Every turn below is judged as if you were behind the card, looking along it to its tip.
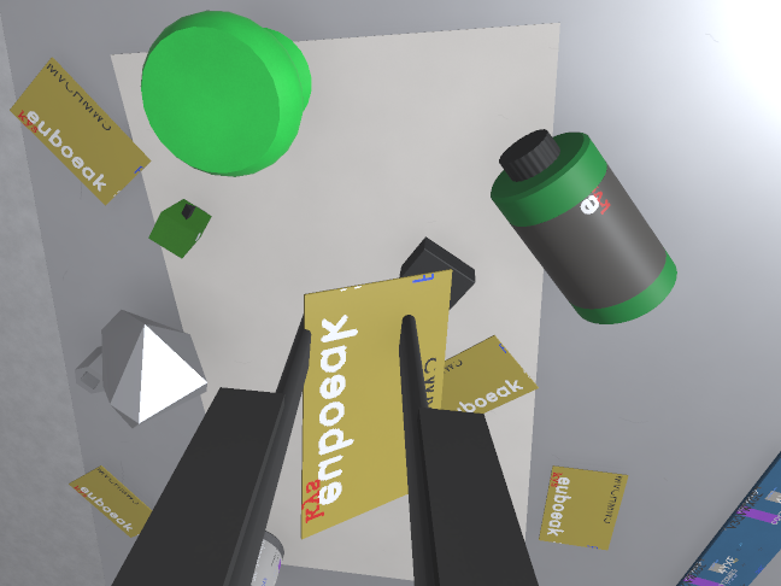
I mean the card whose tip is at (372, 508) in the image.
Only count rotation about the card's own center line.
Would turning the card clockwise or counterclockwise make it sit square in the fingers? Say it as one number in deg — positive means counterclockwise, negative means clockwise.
-31

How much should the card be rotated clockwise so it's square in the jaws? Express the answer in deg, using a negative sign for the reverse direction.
31
